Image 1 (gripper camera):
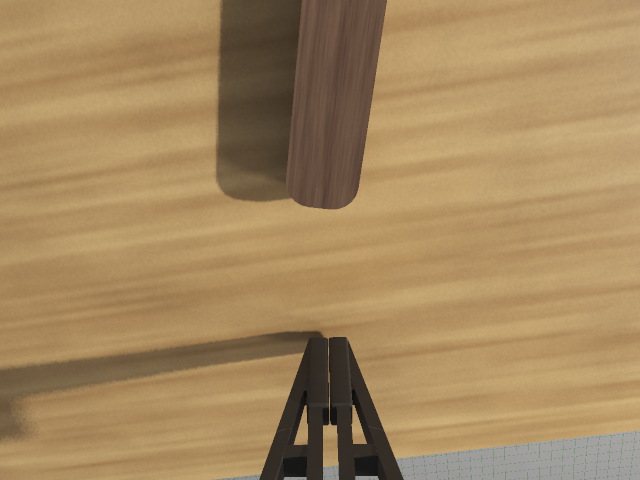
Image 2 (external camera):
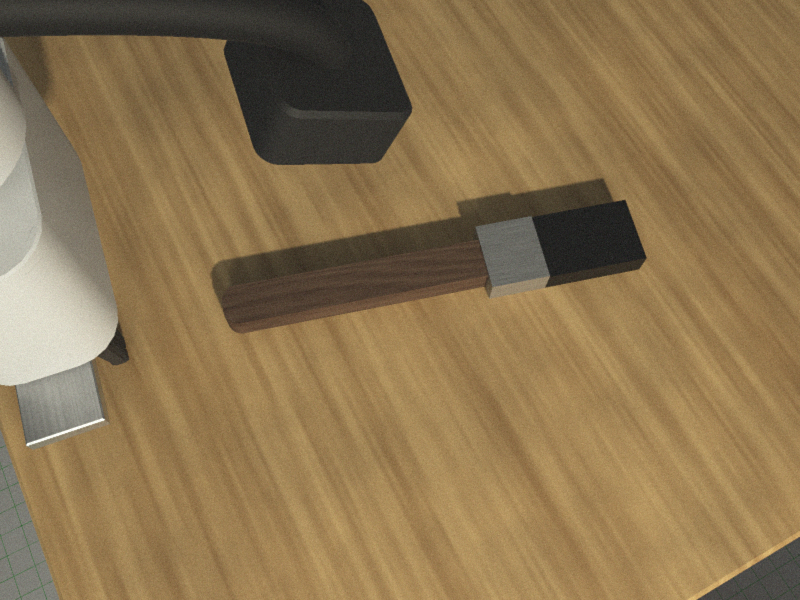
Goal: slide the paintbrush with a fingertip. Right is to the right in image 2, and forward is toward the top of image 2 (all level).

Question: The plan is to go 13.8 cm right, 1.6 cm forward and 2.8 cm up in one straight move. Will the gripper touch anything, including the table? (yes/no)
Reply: no
